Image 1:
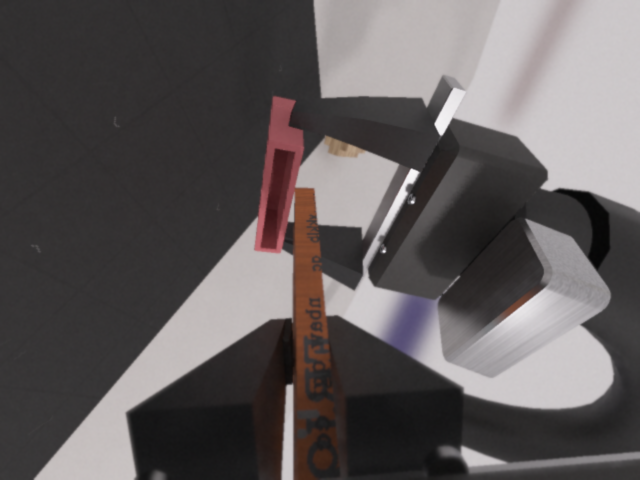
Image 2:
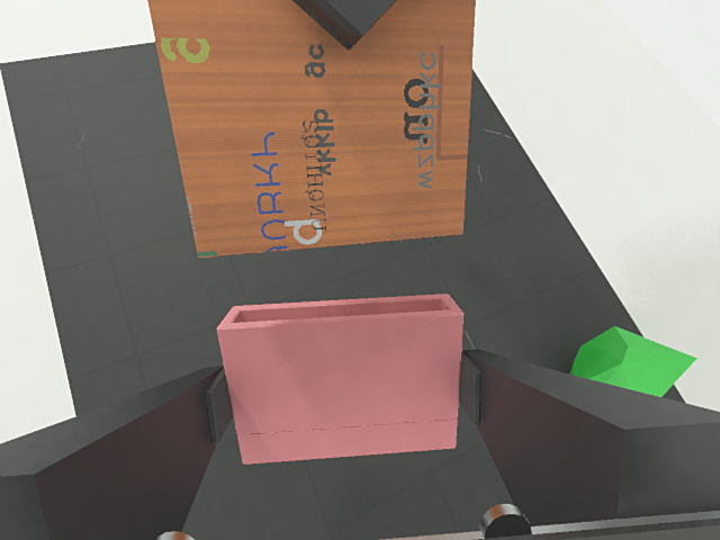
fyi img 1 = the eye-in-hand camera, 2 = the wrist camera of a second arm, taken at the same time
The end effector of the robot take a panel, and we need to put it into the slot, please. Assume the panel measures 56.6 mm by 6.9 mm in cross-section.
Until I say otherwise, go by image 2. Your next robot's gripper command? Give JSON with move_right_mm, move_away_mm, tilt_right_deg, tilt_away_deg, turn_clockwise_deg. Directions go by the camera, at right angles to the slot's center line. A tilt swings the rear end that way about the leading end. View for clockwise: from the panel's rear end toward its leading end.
{"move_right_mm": -0.1, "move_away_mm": 11.7, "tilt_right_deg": 0, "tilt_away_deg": 0, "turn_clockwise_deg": 9}
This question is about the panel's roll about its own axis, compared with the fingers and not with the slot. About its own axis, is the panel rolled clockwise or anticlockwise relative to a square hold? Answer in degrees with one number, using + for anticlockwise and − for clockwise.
-5
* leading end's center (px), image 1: (301, 243)
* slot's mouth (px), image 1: (275, 207)
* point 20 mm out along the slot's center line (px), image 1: (273, 238)
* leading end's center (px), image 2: (338, 242)
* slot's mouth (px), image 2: (341, 309)
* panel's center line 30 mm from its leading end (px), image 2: (328, 91)
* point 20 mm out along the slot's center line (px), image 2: (337, 238)
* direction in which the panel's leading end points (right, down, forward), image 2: [0.04, 0.95, 0.31]
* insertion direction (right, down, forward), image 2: [0.04, 0.95, 0.31]
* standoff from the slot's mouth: 22 mm
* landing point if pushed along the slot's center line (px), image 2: (343, 329)
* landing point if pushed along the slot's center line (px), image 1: (300, 209)
